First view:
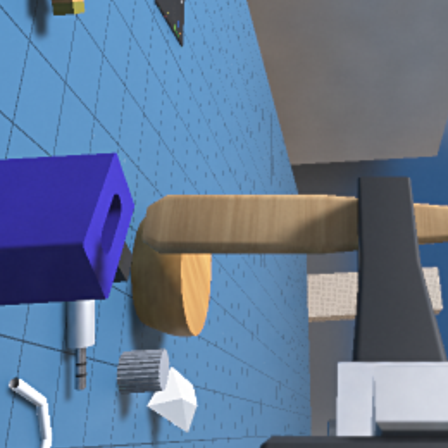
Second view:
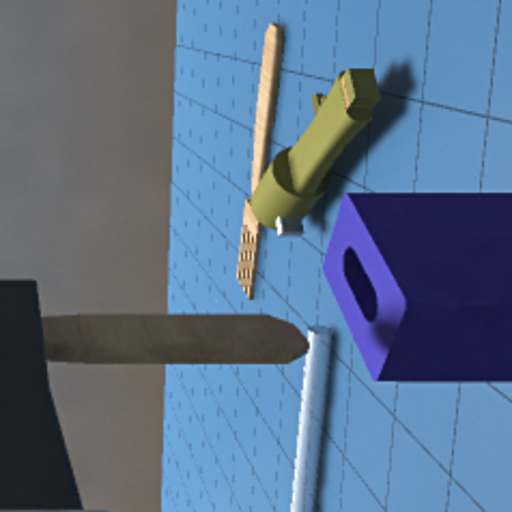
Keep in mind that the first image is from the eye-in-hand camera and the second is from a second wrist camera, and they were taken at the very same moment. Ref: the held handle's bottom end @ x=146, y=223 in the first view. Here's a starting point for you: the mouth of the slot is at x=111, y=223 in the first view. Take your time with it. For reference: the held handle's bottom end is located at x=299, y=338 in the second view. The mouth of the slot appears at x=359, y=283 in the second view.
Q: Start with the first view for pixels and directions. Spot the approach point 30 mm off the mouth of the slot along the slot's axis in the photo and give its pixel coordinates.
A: x=240, y=215
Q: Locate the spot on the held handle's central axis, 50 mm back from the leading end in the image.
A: x=375, y=223
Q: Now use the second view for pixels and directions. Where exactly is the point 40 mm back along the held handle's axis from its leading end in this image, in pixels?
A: x=70, y=338
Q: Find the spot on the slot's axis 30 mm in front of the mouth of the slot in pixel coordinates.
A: x=186, y=283
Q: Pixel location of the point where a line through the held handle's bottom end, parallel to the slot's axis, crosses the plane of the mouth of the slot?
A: x=363, y=338
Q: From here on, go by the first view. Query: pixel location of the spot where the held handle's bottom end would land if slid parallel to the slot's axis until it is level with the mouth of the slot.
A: x=96, y=226
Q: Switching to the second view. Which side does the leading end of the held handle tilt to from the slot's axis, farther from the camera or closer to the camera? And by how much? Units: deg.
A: Farther, 3°
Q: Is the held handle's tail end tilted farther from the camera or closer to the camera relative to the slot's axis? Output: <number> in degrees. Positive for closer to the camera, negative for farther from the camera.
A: +3
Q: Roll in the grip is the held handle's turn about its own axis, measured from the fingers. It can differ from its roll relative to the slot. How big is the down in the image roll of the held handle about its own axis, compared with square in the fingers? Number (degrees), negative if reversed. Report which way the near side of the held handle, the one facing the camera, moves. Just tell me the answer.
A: -21
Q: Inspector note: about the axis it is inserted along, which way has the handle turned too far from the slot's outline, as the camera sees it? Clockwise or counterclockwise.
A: counterclockwise
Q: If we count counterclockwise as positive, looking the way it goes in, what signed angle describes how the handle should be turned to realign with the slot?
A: -20°
